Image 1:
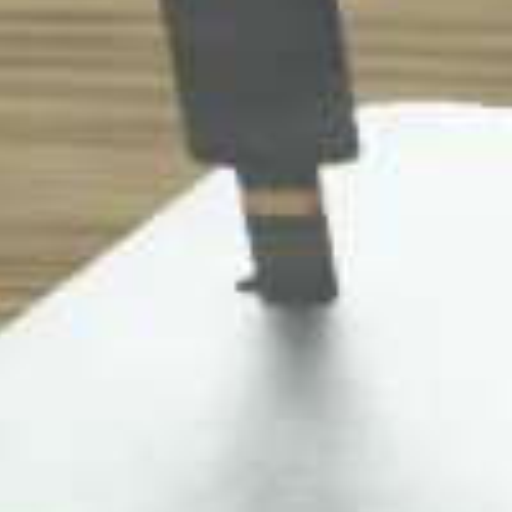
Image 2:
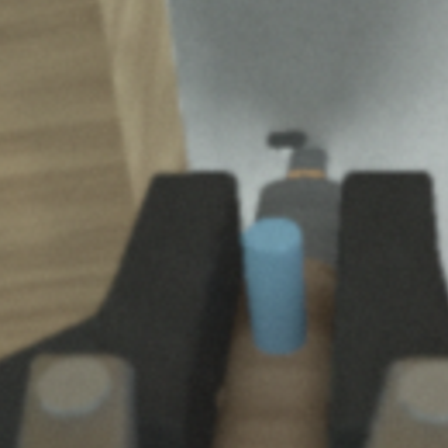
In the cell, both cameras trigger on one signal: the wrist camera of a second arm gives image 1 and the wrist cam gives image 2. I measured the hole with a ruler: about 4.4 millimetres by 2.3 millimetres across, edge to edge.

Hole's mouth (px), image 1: (277, 285)
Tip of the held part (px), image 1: (299, 299)
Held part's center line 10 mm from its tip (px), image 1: (265, 100)
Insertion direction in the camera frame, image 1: [0.08, 0.88, 0.47]
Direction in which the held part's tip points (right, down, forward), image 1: [0.12, 0.89, 0.44]
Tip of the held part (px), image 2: (309, 156)
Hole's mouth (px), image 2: (287, 141)
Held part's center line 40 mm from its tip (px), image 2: (276, 432)
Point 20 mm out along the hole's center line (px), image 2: (281, 251)
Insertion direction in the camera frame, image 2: [-0.02, -0.58, 0.82]
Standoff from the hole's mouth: 0.3 mm
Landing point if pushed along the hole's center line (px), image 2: (309, 155)
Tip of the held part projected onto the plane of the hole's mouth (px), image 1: (300, 304)
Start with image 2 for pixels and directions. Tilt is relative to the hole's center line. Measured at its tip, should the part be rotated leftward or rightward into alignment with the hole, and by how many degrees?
Leftward, 3°
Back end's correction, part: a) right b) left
a
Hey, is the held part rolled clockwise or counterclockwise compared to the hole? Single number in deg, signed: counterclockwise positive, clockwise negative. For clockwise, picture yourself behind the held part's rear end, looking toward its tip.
-1
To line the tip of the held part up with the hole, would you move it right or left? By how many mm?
Left, 2.4 mm
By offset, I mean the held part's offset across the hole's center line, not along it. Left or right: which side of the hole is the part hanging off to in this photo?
right
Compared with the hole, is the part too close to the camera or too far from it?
Too far
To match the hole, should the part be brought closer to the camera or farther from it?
Closer
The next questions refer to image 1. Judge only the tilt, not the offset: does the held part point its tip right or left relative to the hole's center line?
Right
